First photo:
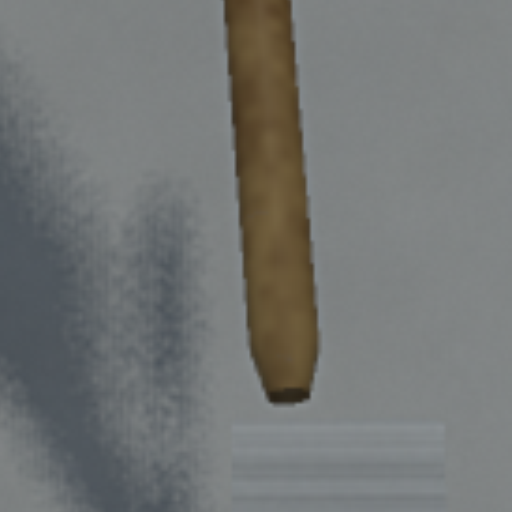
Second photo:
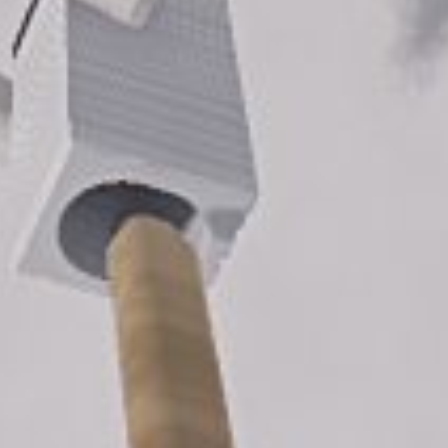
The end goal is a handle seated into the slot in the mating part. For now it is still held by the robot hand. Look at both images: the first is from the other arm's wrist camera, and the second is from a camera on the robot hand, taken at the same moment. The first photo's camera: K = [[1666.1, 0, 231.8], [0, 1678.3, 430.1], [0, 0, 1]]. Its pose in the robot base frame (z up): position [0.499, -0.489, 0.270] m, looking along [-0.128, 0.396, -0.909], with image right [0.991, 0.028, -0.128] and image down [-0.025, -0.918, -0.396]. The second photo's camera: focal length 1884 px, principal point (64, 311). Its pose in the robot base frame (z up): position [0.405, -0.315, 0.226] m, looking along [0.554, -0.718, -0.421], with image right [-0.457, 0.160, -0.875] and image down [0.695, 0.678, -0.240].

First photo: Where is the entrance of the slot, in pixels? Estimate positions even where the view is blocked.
(332, 447)
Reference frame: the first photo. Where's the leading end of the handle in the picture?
(288, 396)
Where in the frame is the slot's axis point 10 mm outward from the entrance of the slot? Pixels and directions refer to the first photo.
(331, 323)
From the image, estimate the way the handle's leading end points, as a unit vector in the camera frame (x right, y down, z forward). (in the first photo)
[0.07, 0.97, -0.24]
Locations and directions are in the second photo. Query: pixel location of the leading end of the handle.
(149, 233)
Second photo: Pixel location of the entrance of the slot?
(133, 236)
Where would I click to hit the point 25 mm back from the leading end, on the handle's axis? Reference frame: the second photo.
(176, 411)
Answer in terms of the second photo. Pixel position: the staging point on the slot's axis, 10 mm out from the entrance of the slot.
(138, 305)
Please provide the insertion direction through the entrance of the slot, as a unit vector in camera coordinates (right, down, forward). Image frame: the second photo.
[-0.01, -0.63, 0.78]
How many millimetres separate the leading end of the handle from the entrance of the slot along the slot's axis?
4.0 mm
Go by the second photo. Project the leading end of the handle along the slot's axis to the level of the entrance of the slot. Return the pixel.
(147, 206)
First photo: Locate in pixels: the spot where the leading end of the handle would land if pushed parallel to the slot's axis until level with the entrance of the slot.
(288, 446)
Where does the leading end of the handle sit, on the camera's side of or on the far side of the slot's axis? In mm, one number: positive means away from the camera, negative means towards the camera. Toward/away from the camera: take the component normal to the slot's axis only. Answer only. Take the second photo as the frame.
-3.1
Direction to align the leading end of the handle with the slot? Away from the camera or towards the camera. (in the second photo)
away
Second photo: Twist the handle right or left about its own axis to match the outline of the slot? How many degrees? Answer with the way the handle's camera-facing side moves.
left, 3°
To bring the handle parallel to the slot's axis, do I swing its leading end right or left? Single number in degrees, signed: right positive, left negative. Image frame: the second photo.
+2
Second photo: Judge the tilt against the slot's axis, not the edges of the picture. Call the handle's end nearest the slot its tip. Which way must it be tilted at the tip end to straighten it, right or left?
right
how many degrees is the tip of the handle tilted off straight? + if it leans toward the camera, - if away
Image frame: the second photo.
-4°
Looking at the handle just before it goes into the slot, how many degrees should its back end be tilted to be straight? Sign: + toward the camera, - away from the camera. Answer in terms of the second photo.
-4°
